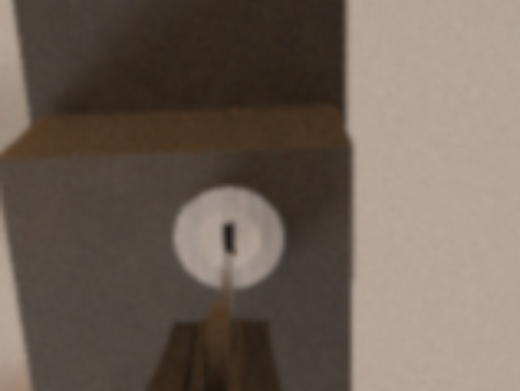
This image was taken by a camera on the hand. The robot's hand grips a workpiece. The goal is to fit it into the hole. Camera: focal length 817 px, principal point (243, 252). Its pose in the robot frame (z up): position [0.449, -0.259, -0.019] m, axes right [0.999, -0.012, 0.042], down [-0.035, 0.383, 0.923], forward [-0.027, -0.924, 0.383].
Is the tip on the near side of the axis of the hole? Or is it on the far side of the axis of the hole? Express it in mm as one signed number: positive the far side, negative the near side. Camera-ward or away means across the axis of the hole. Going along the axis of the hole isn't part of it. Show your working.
Tip at (229, 263), hole at (229, 239)
Gap along the axis ≈ 7.7 mm
Pushed straight in, it lands at (230, 248)
Its miss has a component of 9.1 px to the far side
Scale that way ≈ 4.56 px/mm
Offset = 9.1 / 4.56 = 2.0 mm
Answer: 2.0
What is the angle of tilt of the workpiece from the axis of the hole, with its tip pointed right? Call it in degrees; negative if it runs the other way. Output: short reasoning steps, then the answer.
Tip at (229, 263)
30 mm back along its center line: (225, 333)
If it were straight, that would be at (223, 337)
The difference has a component of 1.2 px right
At about 6.23 px/mm, that's 1.2 / 6.23 = 0.2 mm
Its back end leans asin(0.2 / 30) = 0° that way
Answer: 0
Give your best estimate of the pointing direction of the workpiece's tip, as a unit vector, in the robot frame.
[-0.01, -1.00, 0.02]
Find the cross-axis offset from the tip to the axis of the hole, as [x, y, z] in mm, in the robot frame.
[-0.1, 0.0, -2.0]
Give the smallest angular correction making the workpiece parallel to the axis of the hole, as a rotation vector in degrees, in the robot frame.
[1, 0, 1]
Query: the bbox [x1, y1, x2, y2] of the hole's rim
[221, 222, 236, 256]
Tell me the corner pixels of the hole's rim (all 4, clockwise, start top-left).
(221, 222), (234, 222), (236, 255), (223, 256)
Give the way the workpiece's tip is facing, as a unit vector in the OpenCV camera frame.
[0.00, -0.36, 0.93]
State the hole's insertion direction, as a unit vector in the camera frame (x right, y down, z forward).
[0.01, -0.38, 0.92]
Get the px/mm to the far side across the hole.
4.6
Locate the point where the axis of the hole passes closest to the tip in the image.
(228, 253)
